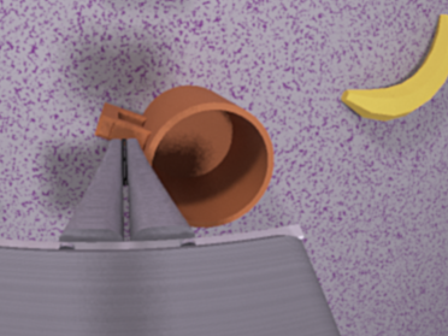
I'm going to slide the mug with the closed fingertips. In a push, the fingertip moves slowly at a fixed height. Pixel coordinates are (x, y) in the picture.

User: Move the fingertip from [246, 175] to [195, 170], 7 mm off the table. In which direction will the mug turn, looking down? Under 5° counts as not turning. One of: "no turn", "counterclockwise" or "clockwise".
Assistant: clockwise

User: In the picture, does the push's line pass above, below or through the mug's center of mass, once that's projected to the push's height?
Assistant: Below it

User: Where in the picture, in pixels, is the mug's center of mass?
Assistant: [187, 143]

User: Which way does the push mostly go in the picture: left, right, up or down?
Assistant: left
